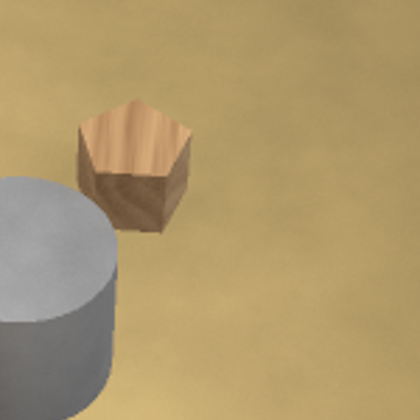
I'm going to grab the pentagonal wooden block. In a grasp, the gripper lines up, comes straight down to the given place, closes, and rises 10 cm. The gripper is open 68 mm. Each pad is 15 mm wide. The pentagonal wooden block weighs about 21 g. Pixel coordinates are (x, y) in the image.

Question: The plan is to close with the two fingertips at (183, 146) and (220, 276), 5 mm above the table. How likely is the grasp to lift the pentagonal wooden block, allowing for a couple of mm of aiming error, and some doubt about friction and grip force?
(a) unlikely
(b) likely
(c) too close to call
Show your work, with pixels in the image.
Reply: Way in: clear.
The fingers overlap it by 25 mm from their tips.
They only catch its edge, so the first finger pushes it aside.
Answer: a
